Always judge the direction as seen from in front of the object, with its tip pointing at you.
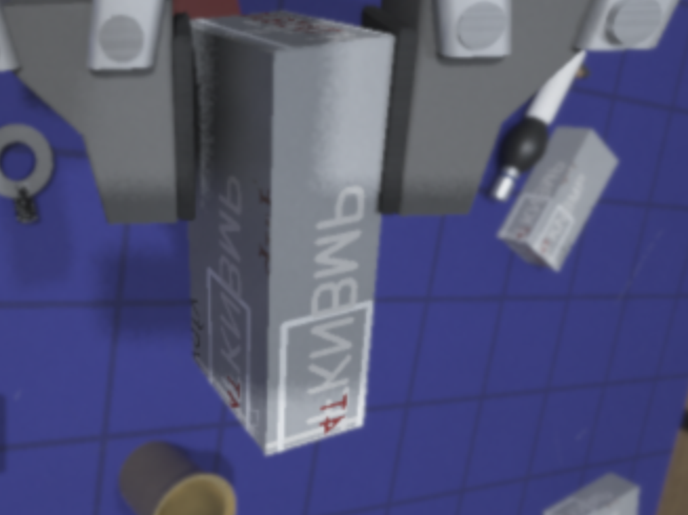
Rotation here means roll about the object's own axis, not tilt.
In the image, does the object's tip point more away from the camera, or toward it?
Away

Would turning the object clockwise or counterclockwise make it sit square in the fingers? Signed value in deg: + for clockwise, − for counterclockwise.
-21.9
